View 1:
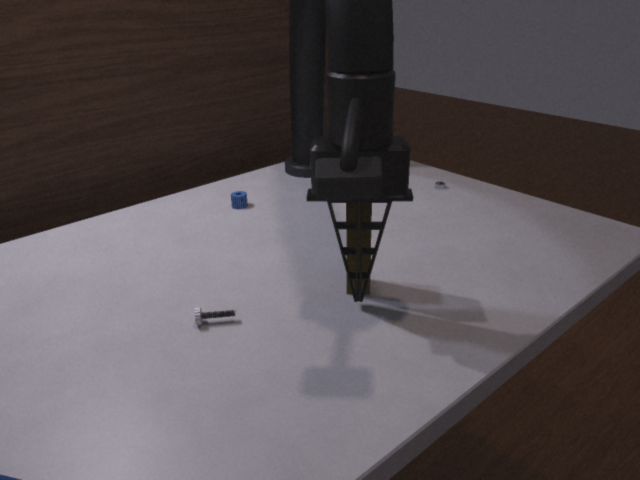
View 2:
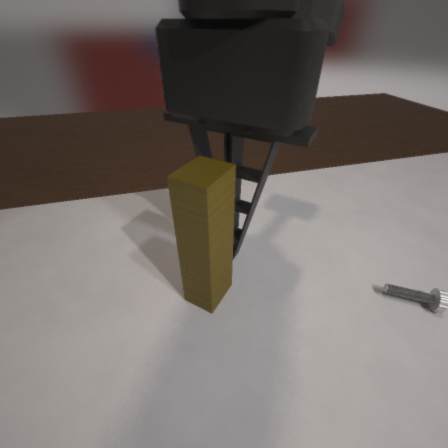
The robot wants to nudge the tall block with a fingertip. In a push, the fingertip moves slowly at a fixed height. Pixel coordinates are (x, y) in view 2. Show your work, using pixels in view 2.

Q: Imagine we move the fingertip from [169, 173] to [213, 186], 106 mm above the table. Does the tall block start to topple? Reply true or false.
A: Center of mass: [206, 242]
The push is 106 mm up, and the edge of the base is 14 mm past the center of mass.
Tipping takes table friction over about 0.1, and most tables have more.
Answer: true
